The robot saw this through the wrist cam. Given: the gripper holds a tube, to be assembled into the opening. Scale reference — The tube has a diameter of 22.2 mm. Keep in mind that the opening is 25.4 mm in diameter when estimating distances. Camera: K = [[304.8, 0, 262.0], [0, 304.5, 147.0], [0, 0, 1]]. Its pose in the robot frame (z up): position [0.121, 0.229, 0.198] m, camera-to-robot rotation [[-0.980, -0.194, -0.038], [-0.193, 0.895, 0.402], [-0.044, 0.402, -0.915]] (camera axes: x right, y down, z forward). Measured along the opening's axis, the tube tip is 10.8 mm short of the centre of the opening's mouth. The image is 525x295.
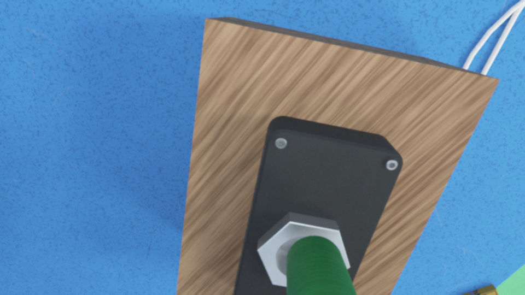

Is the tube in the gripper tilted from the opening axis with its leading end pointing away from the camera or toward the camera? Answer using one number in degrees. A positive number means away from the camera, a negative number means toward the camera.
+16
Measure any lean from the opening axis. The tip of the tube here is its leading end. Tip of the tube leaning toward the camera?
No
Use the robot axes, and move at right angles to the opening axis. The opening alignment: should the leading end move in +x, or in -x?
+x
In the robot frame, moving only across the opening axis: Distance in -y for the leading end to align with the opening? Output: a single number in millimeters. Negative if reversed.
-9.4
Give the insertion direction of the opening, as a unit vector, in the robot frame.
[0.00, 0.00, -1.00]
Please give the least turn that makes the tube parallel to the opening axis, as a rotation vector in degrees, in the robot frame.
[-15, -4, 0]
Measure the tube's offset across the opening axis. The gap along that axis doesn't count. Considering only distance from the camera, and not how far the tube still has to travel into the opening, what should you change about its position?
Move it farther from the camera
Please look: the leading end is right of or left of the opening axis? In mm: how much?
Right, 4.0 mm
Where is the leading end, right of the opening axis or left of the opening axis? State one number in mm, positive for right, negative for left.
+4.0
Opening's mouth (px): (304, 259)
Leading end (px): (314, 262)
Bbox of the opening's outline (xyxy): [275, 236, 332, 280]
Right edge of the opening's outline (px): (333, 256)
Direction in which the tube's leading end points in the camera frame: [0.07, -0.14, 0.99]
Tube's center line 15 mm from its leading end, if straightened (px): (318, 294)
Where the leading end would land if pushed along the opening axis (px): (311, 243)
